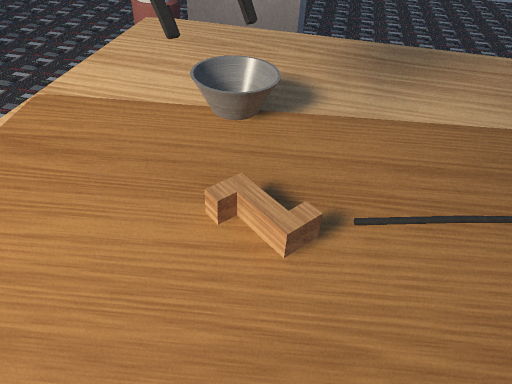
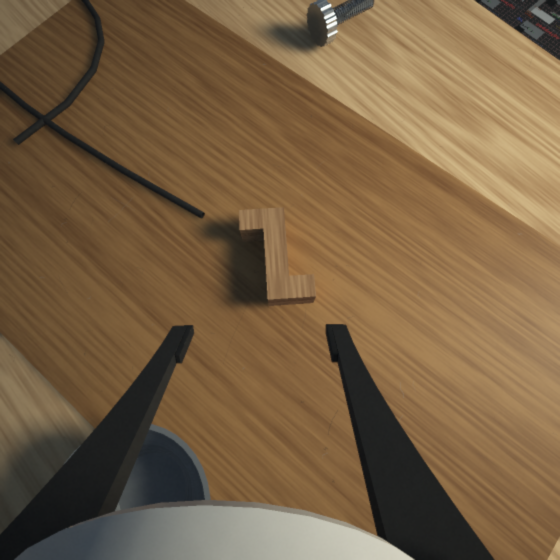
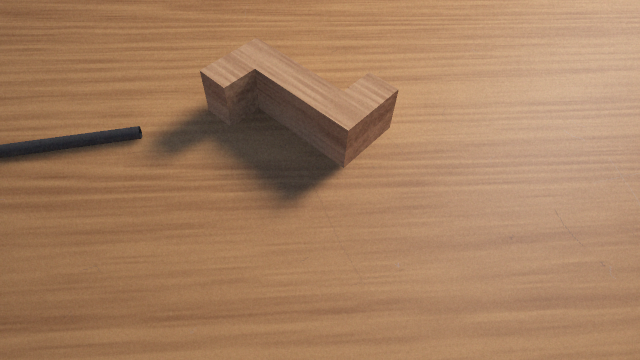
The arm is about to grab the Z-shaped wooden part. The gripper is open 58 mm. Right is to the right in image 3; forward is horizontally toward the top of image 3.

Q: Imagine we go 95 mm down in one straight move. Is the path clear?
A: Yes
